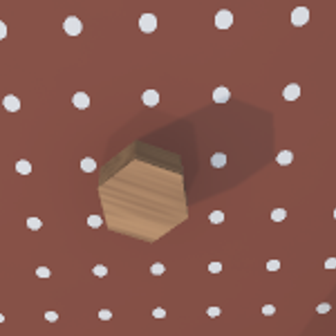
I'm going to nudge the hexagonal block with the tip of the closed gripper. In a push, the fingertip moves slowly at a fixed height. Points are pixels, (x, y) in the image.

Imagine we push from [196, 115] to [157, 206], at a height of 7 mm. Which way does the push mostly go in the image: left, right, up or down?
down

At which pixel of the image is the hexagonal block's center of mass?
[143, 192]

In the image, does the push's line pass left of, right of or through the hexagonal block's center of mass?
Right of it

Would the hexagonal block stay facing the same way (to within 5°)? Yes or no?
No
